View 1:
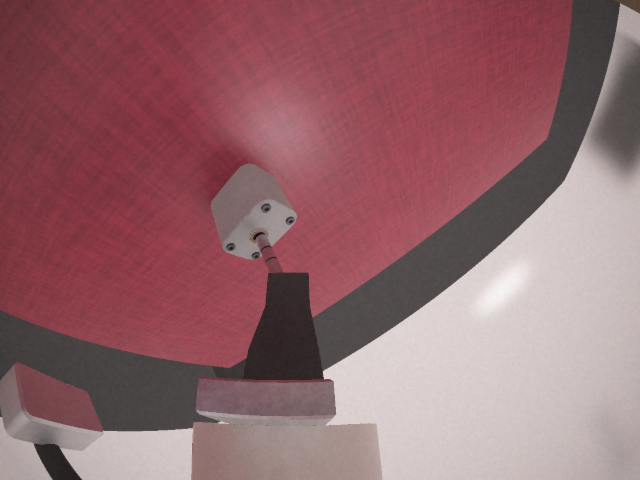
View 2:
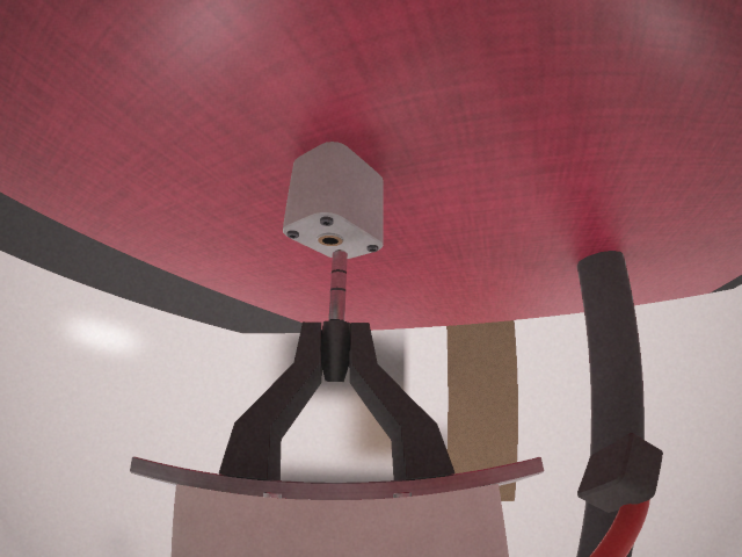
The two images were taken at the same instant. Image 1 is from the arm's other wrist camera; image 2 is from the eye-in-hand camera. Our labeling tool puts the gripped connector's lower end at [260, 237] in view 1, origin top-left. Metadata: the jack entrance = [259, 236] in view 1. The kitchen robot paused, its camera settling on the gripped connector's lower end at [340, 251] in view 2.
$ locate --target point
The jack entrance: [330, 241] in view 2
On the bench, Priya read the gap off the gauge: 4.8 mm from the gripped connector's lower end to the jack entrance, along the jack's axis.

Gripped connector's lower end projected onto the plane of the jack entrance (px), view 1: [258, 231]
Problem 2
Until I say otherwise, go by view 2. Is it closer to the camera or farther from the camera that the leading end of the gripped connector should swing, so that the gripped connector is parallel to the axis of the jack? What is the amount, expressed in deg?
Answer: 0°
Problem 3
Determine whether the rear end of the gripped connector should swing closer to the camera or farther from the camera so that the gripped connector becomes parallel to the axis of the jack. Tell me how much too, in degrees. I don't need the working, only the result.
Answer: 0°
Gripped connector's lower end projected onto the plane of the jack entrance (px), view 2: [340, 241]
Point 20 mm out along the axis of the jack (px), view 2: [327, 286]
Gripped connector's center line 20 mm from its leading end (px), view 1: [273, 266]
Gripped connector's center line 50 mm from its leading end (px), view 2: [334, 374]
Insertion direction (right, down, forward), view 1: [-0.44, -0.70, 0.56]
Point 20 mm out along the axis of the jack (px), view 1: [271, 264]
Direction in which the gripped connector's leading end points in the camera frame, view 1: [-0.44, -0.70, 0.56]
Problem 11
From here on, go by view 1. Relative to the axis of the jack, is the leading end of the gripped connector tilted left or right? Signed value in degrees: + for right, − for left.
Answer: 0
